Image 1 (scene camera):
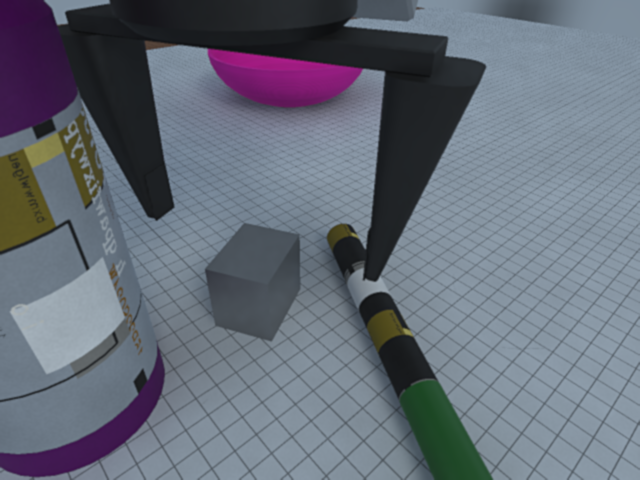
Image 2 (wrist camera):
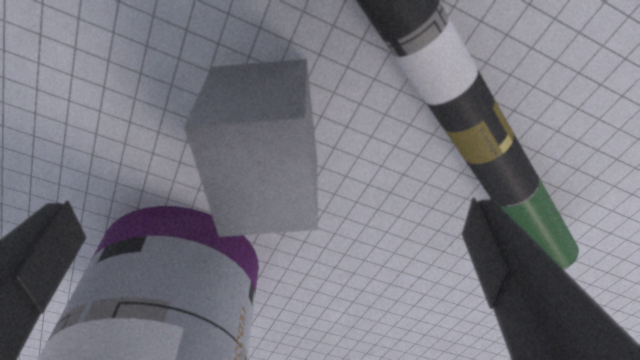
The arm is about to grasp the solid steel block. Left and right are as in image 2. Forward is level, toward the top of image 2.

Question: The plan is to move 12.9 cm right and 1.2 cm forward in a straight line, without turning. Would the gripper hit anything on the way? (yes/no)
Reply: no
